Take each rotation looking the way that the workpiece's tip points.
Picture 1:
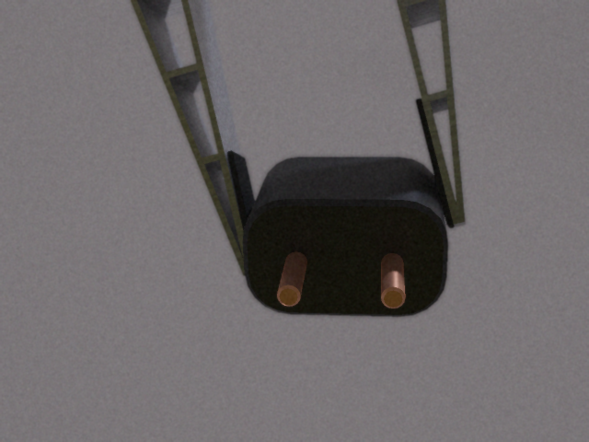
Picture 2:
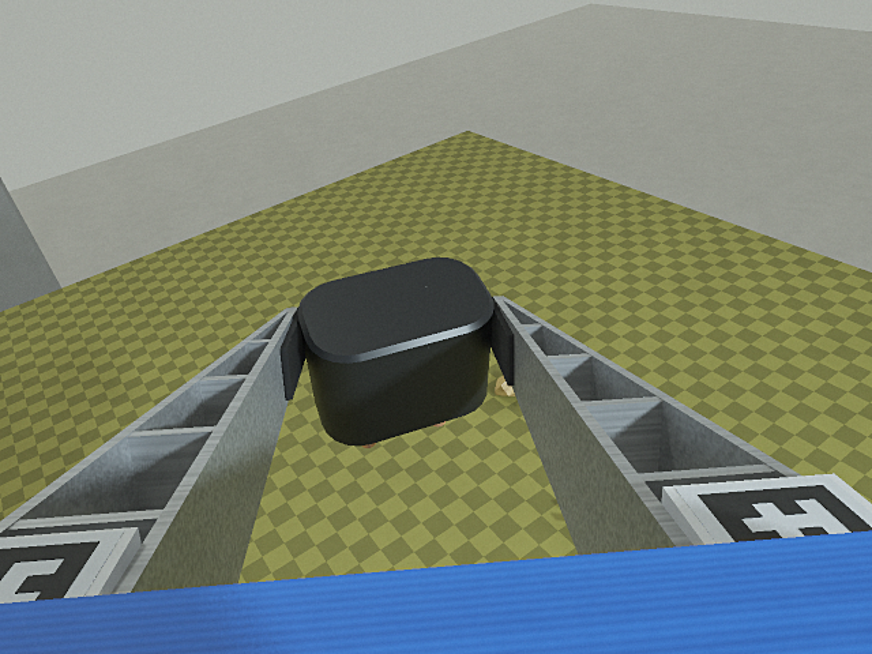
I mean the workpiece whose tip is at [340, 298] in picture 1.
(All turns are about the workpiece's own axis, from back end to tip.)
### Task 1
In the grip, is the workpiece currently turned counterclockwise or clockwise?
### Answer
counterclockwise
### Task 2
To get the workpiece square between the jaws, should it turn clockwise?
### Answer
yes
